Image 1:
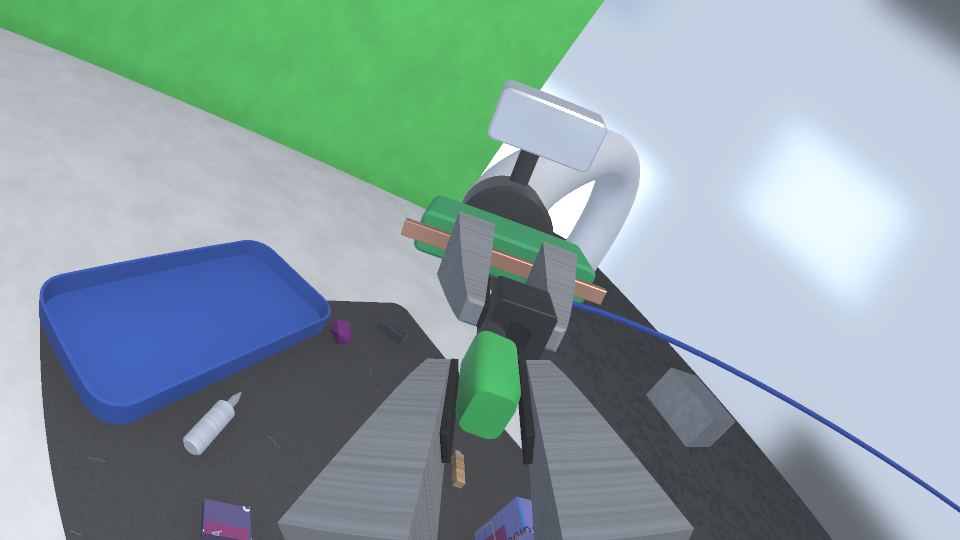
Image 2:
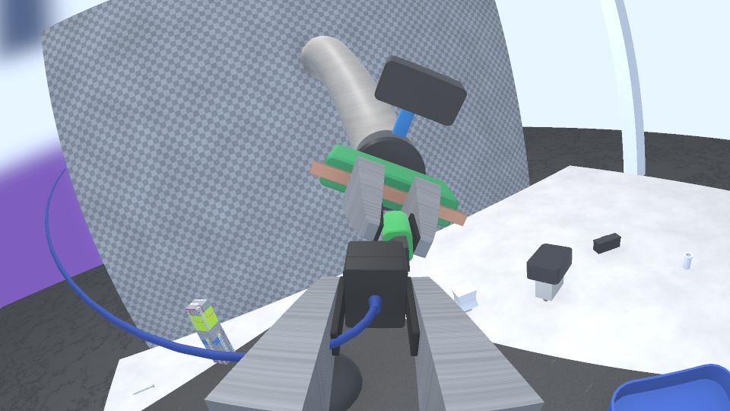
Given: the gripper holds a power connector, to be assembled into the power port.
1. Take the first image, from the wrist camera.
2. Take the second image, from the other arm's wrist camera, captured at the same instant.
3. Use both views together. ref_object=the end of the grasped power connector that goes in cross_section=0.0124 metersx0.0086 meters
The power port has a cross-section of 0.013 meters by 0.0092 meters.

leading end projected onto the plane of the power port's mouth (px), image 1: (488, 329)
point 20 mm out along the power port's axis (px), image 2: (375, 248)
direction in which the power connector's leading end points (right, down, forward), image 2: [-0.03, 0.33, -0.94]
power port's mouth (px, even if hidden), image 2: (375, 268)
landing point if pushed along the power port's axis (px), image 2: (400, 267)
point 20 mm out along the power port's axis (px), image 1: (518, 368)
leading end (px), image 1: (488, 337)
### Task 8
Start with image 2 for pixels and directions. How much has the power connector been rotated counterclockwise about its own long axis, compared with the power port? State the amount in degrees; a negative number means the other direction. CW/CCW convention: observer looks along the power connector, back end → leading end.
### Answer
-5
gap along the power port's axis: 0.006 m
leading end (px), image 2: (399, 260)
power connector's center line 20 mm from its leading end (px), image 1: (488, 368)
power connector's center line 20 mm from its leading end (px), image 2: (397, 241)
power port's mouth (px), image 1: (515, 339)
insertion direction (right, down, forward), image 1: [0.02, -0.33, 0.94]
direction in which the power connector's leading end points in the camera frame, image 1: [0.02, -0.33, 0.94]
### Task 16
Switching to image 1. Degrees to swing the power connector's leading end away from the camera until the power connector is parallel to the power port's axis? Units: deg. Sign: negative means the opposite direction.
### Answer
0
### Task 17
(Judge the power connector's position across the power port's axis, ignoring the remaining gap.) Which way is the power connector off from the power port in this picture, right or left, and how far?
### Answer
Left, 10 mm
